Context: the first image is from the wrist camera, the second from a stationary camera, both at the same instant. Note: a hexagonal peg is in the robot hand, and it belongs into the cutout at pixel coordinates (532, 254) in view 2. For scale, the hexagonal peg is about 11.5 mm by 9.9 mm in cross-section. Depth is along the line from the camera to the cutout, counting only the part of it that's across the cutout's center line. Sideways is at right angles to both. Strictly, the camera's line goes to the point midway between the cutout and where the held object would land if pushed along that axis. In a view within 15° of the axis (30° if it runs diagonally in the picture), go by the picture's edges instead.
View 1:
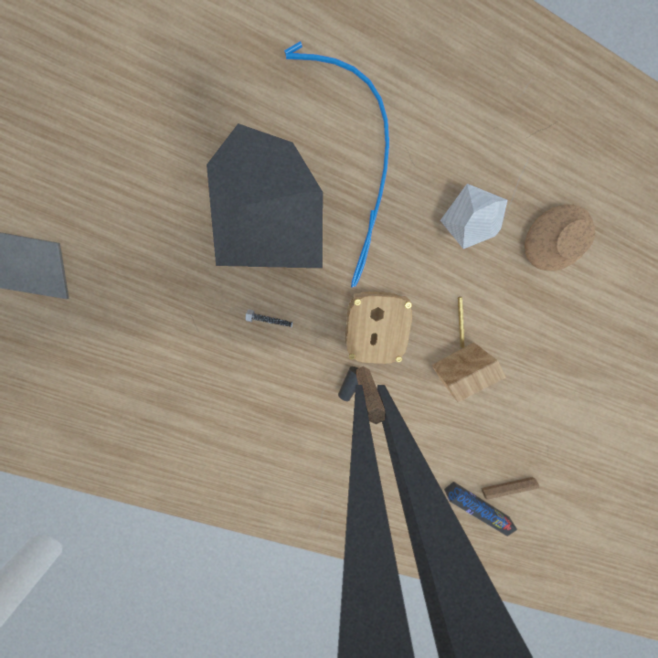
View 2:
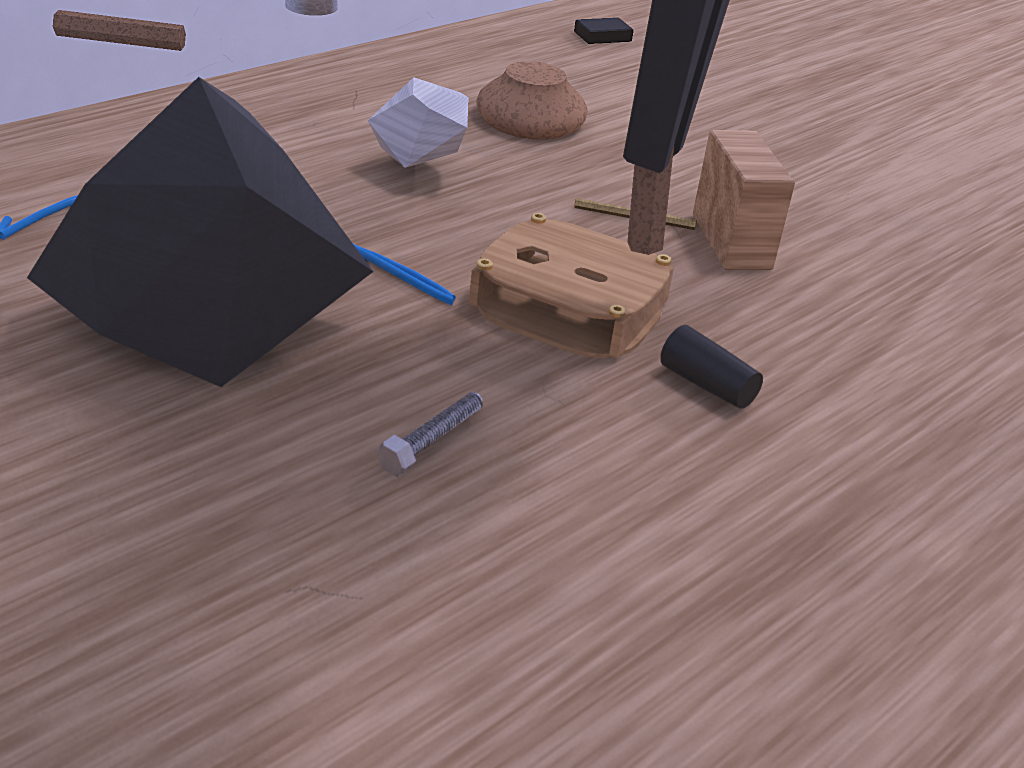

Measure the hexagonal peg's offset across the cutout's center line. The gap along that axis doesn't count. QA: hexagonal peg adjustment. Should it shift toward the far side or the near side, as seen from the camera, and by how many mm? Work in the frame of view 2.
Far side, 23.3 mm
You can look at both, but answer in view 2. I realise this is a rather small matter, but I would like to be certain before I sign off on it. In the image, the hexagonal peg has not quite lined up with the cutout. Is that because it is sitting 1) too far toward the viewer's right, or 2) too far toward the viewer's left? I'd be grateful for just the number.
1
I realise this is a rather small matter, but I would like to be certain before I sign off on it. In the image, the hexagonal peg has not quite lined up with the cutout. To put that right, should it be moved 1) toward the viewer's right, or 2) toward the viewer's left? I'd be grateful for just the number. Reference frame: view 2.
2
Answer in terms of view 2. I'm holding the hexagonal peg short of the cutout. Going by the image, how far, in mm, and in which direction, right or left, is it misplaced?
35.0 mm, right
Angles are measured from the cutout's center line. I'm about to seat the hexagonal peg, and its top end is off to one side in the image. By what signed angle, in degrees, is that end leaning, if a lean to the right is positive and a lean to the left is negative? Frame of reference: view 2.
-4°
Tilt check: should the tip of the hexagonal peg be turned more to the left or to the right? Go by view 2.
left
